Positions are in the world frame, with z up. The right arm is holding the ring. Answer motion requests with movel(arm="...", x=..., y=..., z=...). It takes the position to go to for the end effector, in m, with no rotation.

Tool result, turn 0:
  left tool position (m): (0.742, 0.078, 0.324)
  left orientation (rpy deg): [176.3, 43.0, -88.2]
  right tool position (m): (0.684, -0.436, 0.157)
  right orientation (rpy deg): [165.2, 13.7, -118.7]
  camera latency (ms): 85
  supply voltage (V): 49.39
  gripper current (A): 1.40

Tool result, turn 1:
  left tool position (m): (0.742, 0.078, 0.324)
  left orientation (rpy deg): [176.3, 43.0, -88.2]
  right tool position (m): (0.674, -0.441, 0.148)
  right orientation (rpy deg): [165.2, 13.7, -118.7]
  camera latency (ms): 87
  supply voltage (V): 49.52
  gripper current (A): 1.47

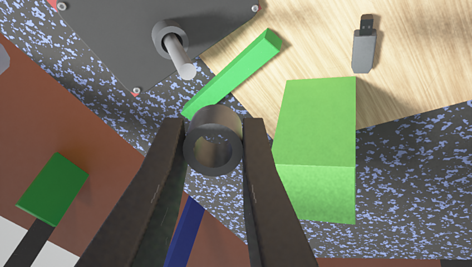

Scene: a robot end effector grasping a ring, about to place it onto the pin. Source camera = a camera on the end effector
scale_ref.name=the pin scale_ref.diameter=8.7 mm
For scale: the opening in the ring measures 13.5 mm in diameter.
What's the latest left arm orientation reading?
[176.3, 43.0, -88.2]

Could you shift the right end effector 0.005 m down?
movel(arm="right", x=0.674, y=-0.441, z=0.143)
